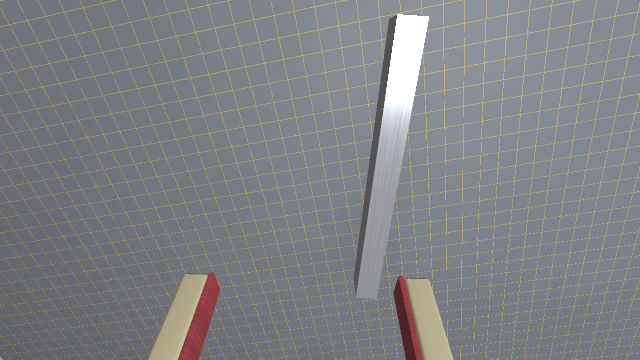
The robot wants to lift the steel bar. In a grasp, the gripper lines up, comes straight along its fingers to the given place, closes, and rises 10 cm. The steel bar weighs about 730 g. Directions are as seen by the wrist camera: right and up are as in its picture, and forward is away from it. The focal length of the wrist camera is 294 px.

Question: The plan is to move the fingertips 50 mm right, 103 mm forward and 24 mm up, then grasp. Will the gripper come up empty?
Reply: Yes

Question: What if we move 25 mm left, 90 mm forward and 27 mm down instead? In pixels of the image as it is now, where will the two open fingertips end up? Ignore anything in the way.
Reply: (227, 274) and (323, 276)

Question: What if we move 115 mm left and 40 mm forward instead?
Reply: (13, 252) and (140, 255)

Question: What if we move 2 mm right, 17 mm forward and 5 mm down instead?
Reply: (235, 279) and (388, 282)

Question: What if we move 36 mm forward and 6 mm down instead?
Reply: (243, 268) and (376, 270)

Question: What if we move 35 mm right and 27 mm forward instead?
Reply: (316, 259) and (458, 262)

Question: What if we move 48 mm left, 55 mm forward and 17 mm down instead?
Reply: (165, 277) and (281, 280)

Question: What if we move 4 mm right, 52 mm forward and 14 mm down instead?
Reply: (258, 273) and (377, 275)

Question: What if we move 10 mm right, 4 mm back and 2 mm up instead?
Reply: (242, 279) and (427, 283)
